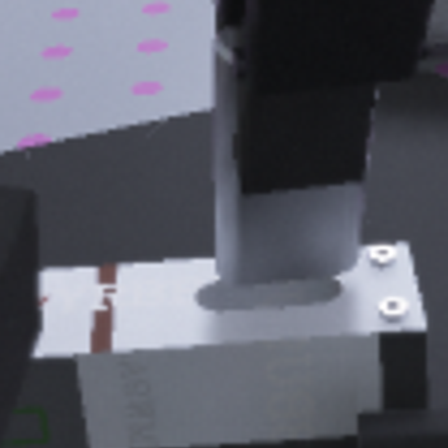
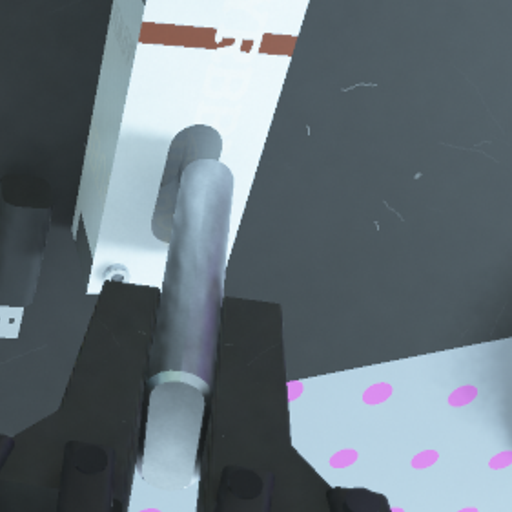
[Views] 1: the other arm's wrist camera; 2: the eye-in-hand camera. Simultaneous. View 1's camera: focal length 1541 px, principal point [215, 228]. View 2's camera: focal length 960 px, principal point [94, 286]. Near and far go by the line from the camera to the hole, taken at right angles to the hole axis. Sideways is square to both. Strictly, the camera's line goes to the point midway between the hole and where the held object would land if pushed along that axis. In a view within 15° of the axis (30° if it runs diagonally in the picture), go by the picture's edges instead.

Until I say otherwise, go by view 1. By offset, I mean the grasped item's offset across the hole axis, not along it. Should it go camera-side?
Yes.

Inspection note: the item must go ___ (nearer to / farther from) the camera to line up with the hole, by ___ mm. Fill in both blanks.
Nearer to, 4 mm

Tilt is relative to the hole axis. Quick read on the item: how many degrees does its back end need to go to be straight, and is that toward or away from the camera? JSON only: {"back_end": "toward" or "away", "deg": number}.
{"back_end": "away", "deg": 18}

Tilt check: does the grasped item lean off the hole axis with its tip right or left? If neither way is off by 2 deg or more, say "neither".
Left

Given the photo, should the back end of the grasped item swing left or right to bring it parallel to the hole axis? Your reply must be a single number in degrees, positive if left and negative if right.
4

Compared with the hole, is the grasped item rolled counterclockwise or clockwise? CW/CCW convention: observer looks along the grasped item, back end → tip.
Counterclockwise

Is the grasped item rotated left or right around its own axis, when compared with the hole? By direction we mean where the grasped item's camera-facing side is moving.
Right
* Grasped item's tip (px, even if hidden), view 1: [286, 263]
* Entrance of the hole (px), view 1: [268, 292]
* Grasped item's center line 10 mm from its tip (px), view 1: [288, 229]
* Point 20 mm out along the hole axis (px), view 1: [261, 202]
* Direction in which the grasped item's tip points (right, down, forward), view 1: [0.00, 0.65, 0.76]
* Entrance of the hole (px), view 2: [185, 186]
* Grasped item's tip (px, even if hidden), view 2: [202, 214]
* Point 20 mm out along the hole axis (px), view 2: [210, 246]
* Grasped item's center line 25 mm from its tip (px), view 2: [191, 295]
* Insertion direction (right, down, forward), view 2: [-0.16, -0.63, 0.76]
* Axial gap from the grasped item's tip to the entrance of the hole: 4 mm
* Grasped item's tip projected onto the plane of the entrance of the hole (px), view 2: [198, 203]
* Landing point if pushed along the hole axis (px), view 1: [287, 280]
